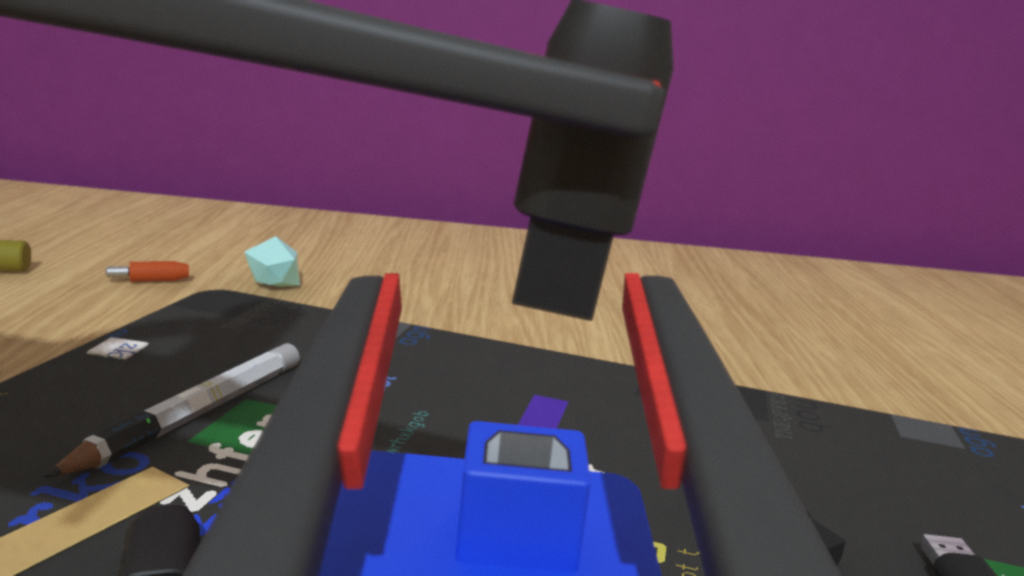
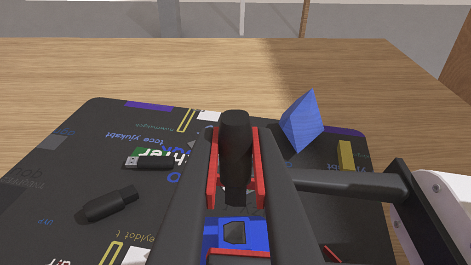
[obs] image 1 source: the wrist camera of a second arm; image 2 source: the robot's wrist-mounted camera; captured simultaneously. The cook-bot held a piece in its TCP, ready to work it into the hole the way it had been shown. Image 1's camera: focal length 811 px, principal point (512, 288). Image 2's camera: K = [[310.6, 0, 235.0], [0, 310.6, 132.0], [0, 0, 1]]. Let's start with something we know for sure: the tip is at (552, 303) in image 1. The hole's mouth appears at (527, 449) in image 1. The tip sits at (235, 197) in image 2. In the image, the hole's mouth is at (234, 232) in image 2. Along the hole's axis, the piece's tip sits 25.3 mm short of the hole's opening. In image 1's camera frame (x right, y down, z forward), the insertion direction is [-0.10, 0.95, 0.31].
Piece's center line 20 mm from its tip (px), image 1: (581, 176)
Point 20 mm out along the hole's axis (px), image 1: (540, 335)
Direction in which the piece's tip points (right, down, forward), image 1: [-0.20, 0.94, 0.28]
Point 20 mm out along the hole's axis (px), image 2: (235, 207)
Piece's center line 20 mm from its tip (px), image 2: (235, 163)
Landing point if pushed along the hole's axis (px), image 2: (234, 230)
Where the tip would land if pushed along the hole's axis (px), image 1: (534, 450)
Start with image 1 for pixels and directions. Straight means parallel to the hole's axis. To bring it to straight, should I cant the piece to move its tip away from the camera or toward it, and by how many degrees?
Tip away from the camera, 2°
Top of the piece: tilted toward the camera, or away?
Away
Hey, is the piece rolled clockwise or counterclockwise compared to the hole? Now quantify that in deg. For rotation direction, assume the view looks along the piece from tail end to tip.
3° clockwise
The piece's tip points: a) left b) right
a
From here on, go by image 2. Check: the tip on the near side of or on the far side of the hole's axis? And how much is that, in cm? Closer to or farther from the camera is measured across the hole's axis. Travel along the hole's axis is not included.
0.11 cm to the far side
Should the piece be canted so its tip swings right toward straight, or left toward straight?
Left
